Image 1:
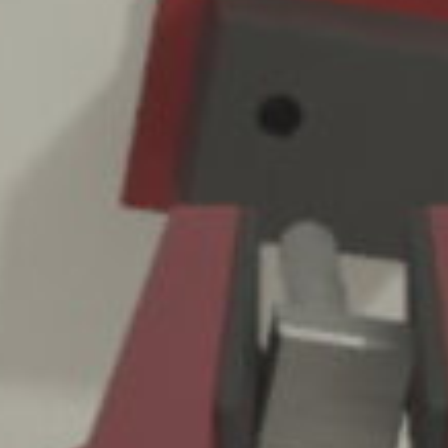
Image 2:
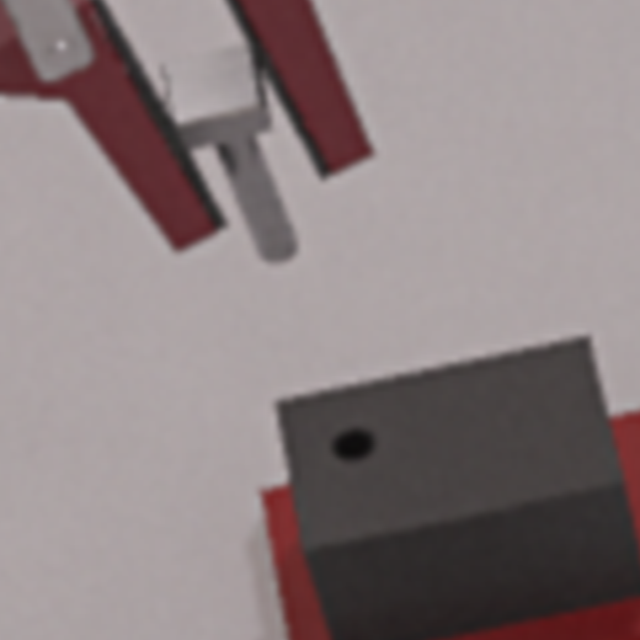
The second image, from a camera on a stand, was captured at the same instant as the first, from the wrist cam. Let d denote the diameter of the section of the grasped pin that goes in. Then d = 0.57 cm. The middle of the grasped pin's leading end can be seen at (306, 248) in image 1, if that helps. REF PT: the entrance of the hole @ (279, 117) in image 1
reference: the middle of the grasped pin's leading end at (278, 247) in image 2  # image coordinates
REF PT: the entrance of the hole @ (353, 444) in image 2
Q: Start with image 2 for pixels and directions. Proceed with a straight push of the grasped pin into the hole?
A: No. Tilt the grasped pin's back end 3.7° to the right, pivoting on its tip. Move the grasped pin 2.1 mm to the right and 1.5 mm away from the viewer. Then slide it straight in.
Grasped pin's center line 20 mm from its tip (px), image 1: (323, 339)
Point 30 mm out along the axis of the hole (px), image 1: (312, 197)
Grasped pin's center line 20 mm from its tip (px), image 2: (236, 144)
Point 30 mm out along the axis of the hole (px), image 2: (309, 295)
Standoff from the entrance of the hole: 41.4 mm
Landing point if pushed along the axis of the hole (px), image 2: (341, 456)
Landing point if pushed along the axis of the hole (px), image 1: (262, 127)
